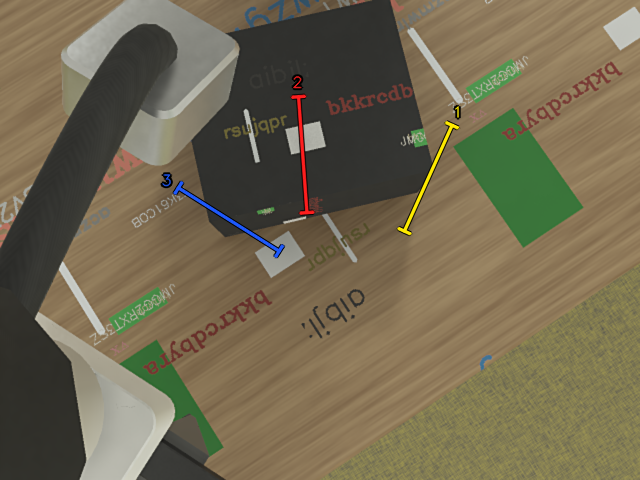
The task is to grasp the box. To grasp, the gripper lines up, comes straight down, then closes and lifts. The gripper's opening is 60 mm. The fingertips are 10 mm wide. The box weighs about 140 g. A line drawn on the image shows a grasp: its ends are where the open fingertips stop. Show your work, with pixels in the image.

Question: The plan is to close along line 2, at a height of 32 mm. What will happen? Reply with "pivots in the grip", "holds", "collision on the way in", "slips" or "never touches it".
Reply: Open fingertips: (298, 96) and (306, 212)
Way in: a finger hits the box at (286, 80).
Answer: collision on the way in
